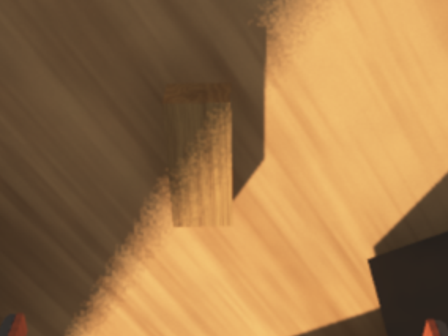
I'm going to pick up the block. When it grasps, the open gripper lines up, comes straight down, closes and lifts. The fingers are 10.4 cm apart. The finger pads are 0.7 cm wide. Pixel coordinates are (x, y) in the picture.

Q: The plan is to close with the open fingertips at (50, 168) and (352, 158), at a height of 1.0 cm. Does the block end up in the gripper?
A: Yes
